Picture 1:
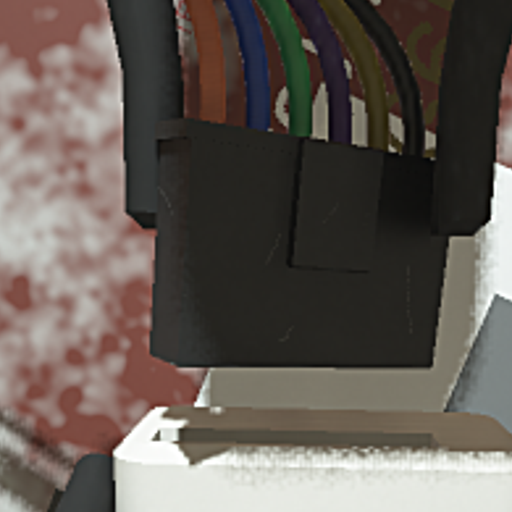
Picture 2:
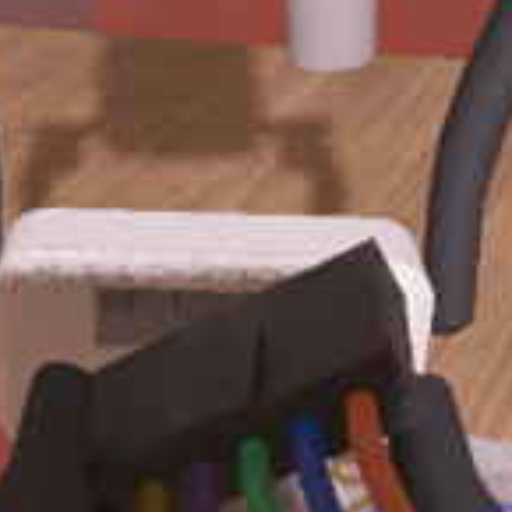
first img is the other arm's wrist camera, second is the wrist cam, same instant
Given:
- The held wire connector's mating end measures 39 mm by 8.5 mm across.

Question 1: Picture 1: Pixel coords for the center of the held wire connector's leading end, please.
(298, 363)

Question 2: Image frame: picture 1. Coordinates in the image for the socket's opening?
(295, 437)

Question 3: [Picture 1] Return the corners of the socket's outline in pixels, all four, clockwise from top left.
(160, 427), (431, 433), (441, 447), (150, 441)

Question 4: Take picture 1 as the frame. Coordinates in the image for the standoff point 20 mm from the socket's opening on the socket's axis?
(299, 292)

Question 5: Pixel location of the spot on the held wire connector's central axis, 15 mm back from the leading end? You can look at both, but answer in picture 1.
(309, 247)

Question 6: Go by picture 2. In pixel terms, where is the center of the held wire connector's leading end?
(244, 332)

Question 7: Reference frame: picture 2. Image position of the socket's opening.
(242, 321)

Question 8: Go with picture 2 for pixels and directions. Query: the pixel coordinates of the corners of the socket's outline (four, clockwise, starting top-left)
(92, 286), (396, 296), (388, 356), (93, 346)

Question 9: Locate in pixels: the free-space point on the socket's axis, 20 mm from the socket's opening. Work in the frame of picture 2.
(244, 402)

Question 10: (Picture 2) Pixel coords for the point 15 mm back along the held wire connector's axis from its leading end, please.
(236, 397)

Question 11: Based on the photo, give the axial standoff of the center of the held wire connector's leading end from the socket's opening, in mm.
11

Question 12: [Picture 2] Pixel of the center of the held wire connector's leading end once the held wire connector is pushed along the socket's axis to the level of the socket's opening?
(243, 291)

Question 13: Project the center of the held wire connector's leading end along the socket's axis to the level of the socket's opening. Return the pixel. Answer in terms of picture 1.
(296, 444)

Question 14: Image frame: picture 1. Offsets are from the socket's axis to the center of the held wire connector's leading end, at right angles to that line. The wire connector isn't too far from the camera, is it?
No, it isn't.

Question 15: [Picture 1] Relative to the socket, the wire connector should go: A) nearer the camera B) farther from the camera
B

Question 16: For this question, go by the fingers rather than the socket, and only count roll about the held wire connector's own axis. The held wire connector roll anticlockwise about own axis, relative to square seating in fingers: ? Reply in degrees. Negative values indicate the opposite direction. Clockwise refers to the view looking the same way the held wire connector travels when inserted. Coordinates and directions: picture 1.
+32

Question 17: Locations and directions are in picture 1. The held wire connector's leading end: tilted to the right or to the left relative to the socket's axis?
left

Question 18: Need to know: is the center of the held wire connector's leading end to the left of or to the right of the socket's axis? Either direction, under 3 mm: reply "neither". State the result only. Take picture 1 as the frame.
neither

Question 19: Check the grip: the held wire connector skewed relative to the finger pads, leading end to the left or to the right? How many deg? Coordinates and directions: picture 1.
4° left

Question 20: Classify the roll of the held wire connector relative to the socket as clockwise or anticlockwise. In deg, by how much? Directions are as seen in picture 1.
32° anticlockwise
